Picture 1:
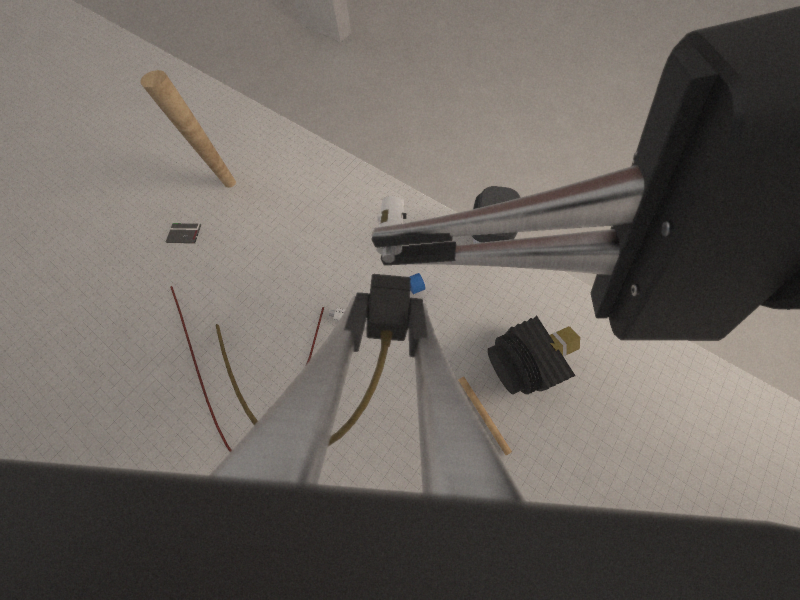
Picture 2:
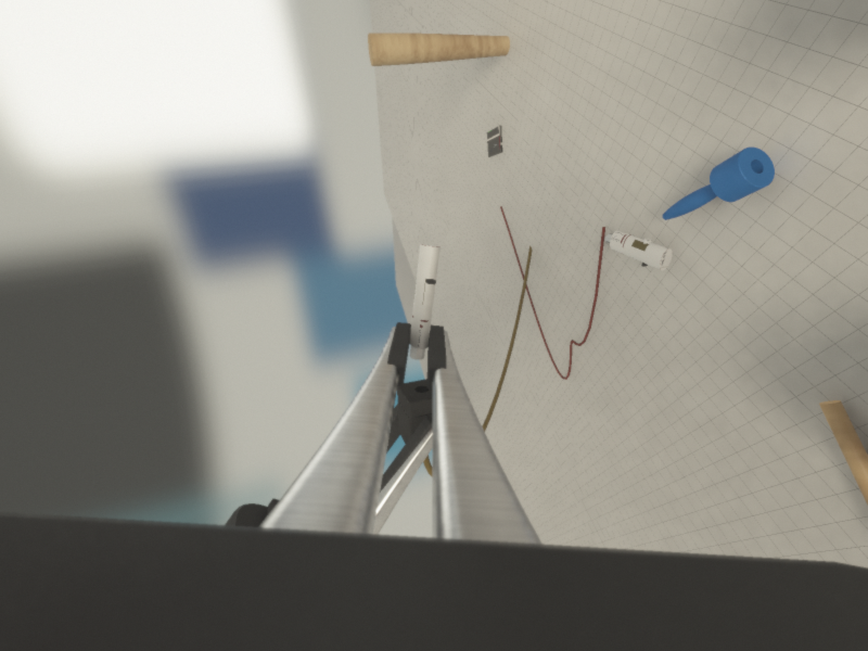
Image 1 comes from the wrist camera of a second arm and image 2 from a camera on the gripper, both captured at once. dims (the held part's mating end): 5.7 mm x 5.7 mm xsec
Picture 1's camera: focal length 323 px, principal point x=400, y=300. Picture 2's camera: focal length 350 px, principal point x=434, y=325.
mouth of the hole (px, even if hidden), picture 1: x=390, y=284
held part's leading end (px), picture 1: x=388, y=258
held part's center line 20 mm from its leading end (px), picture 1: x=390, y=231
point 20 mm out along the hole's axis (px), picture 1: x=392, y=250
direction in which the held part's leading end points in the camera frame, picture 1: [-0.04, 0.80, -0.60]
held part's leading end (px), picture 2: x=416, y=357
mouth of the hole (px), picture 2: x=422, y=389
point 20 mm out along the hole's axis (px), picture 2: x=420, y=344
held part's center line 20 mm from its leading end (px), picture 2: x=422, y=310
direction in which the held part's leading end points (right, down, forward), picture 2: [-0.12, 0.96, 0.24]
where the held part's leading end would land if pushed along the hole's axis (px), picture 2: x=417, y=387
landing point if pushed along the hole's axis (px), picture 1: x=386, y=283
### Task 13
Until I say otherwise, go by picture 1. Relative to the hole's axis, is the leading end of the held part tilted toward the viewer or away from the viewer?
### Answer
toward
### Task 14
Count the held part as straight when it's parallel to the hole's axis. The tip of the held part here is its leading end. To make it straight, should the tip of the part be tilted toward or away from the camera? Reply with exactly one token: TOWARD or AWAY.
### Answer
AWAY
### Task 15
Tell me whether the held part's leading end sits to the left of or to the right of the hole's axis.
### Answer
left
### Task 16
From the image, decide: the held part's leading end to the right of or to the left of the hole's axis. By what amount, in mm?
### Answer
1.9 mm left
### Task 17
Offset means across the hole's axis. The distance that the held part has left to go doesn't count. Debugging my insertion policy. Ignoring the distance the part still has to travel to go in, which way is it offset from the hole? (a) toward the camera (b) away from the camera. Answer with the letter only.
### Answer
a
